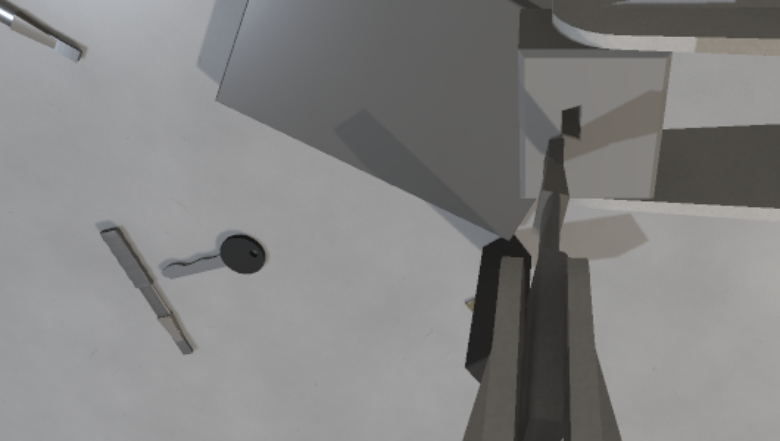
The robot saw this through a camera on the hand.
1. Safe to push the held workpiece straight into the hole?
Not yet. Tilt the held workpiece's back end 12° farther from the camera, pivoting on its tip. Twist it 12° counterclockwise, as seen from its back end. Move the held workpiece 3.1 mm right and 5.1 mm closer to the camera. Then push it straight in.
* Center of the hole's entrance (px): [570, 122]
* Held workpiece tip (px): [553, 150]
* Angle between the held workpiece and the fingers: 15°
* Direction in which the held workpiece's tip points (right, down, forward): [0.05, -0.53, 0.85]
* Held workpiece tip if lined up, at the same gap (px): [571, 124]
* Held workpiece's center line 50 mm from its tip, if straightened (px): [557, 366]
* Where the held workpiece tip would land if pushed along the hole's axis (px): [553, 149]
